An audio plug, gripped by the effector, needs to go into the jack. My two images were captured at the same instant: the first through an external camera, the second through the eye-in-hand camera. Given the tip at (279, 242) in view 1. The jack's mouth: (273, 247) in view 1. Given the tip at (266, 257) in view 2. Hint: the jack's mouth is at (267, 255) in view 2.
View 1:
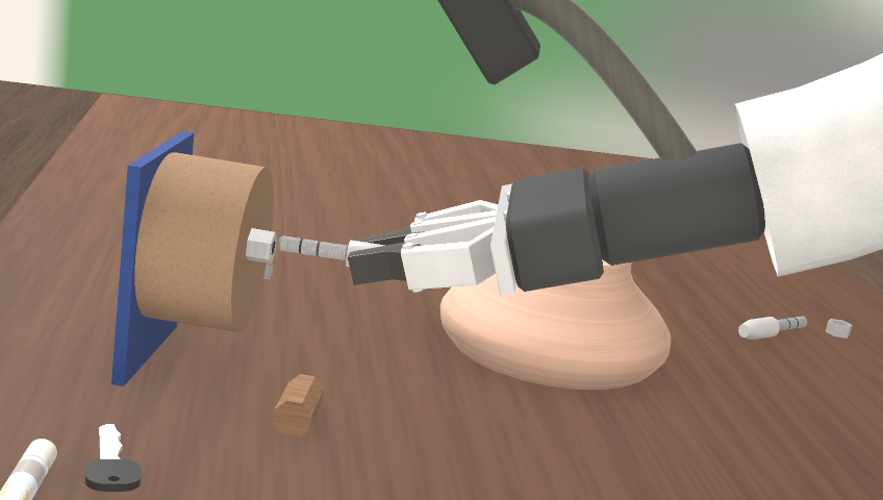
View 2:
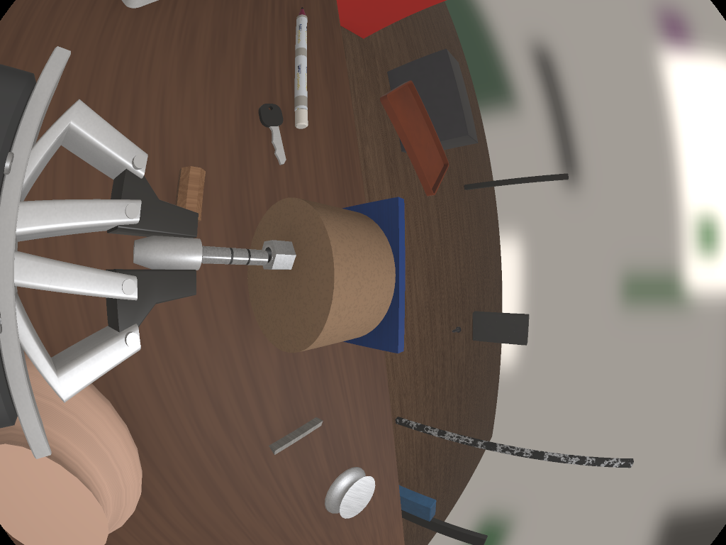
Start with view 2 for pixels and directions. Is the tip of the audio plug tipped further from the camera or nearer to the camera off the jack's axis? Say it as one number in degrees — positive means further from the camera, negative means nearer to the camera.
1
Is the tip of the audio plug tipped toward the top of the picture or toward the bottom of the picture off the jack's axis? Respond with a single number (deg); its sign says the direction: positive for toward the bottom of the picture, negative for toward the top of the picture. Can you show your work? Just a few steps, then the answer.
Tip at (266, 257)
50 mm back along its center line: (145, 252)
If it were straight, that would be at (145, 253)
The difference has a component of 1.8 px toward the top of the picture
At about 3.0 px/mm, that's 1.8 / 3.0 = 0.6 mm
Its tail end leans asin(0.6 / 50) = 1° that way, so its tip points toward the bottom of the picture
Final answer: 1
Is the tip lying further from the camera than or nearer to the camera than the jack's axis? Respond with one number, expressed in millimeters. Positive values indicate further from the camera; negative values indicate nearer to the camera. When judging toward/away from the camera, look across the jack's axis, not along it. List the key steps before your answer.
View 2: tip at (266, 257), jack at (267, 255)
View 1: tip at (279, 242), jack at (273, 247)
Let g be the gap along the axis, d the offset away from view 2's camera, and s the offset downward in view 2
s ≈ 1.3 mm
In view 2 it looks 0.7 mm out along the axis: 0.87 g + 0.5 d = 0.7
In view 1 it looks -2.6 mm across the axis (down is positive): 0.97 d - 0.23 s = -2.6
Solving: g = 2.2 mm, d = -2.4 mm
Final answer: -2.4
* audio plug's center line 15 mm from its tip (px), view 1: (314, 248)
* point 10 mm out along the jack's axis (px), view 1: (296, 251)
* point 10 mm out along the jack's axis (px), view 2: (247, 254)
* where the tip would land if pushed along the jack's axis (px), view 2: (270, 258)
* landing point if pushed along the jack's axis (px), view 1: (274, 241)
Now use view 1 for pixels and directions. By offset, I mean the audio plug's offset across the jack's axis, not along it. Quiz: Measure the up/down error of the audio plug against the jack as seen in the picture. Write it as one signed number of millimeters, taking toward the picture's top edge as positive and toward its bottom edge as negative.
+2.6 mm
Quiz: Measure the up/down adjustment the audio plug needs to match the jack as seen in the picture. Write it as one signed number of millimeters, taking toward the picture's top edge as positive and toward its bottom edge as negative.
-2.6 mm
